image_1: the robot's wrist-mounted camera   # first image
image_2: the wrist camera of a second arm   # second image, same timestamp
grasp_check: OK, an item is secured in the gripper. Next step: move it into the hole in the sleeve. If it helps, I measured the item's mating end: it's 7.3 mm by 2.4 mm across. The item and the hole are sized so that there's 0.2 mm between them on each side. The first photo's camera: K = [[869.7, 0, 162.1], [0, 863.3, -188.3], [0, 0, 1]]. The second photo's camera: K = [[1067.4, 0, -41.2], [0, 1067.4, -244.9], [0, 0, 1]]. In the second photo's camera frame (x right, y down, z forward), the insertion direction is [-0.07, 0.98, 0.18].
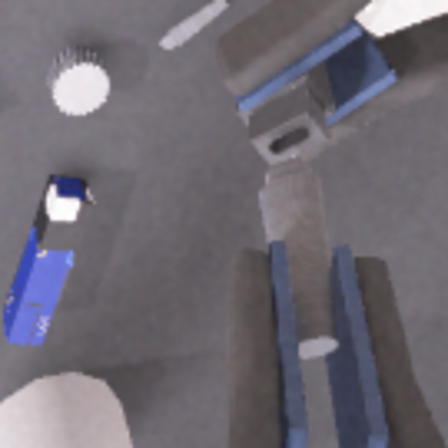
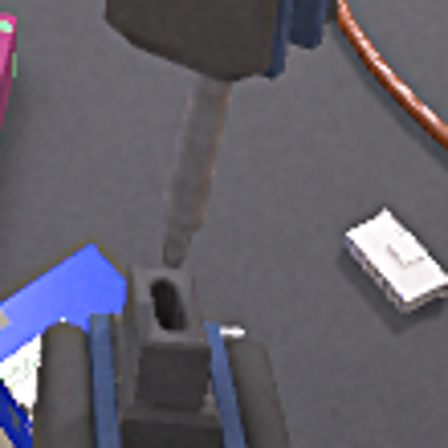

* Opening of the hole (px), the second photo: (167, 303)
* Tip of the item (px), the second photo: (173, 252)
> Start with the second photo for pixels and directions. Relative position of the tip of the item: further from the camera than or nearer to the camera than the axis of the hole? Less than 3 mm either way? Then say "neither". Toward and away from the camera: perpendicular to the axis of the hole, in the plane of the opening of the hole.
neither
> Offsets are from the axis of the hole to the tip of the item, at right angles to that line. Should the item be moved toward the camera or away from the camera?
toward the camera
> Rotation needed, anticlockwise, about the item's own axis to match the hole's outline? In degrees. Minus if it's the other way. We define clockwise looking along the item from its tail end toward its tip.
15
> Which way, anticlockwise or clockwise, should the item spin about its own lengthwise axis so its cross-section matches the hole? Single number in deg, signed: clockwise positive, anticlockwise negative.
-15
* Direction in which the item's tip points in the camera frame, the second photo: [-0.15, 0.96, 0.23]
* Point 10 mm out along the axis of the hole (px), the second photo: (178, 214)
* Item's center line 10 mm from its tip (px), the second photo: (193, 166)
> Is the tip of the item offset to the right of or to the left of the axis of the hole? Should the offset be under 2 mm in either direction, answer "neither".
neither
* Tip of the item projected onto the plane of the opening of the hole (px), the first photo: (283, 143)
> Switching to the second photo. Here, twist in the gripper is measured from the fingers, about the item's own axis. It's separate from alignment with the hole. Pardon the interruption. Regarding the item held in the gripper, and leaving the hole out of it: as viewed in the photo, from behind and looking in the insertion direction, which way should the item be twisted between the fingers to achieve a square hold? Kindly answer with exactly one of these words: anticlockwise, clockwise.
clockwise
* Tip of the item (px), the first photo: (286, 164)
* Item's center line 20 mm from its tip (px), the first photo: (300, 257)
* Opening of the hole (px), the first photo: (290, 141)
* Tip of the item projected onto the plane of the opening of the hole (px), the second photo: (168, 296)
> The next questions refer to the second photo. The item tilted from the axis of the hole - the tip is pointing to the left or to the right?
Left
